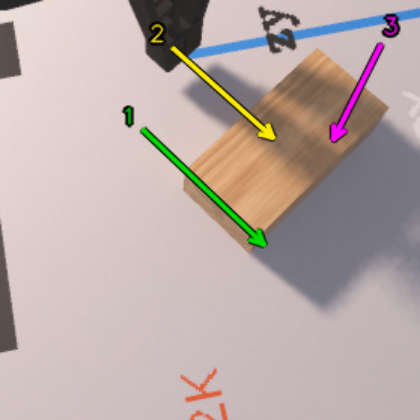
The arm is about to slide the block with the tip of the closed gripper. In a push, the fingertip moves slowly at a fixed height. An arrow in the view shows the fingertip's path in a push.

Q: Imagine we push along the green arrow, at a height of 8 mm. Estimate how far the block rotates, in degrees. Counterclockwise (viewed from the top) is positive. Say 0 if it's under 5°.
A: 49
